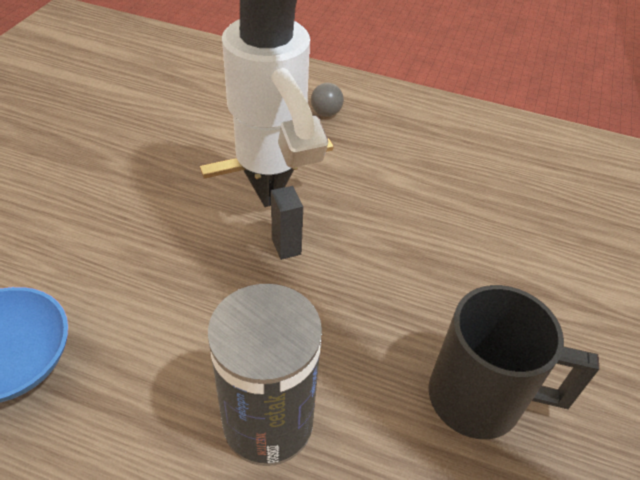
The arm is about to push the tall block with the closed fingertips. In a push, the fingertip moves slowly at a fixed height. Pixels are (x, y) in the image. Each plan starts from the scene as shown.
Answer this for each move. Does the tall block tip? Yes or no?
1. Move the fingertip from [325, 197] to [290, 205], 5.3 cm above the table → Yes
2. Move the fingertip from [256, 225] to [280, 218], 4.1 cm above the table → Yes
